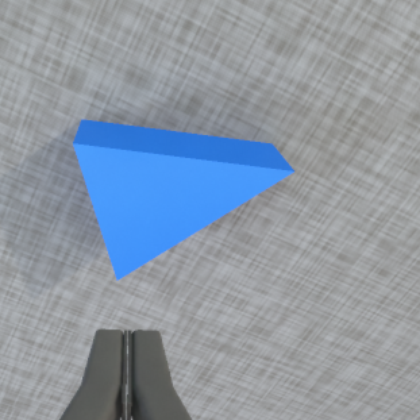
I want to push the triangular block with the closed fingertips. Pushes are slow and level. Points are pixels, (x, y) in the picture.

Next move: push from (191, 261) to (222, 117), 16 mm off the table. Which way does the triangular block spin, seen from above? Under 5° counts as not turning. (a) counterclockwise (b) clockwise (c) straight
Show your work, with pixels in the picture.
In the picture, it goes mostly up.
The center of mass is at (158, 185).
The push's line passes right of the center of mass.
Pushing up, right of the center of mass, turns it counterclockwise.
Answer: a
